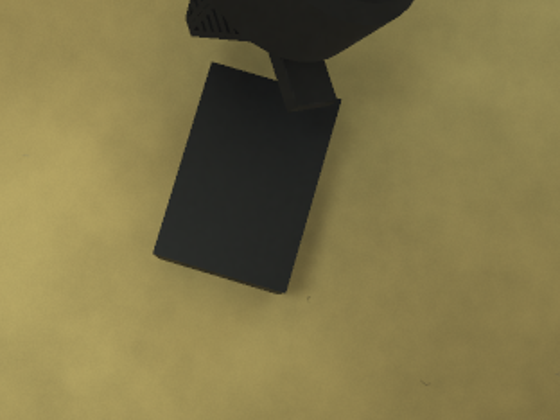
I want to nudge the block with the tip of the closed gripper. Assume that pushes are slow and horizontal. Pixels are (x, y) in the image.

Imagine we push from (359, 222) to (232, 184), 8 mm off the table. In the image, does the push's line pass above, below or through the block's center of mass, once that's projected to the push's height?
Through it

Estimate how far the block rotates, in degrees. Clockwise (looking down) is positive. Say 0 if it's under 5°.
0
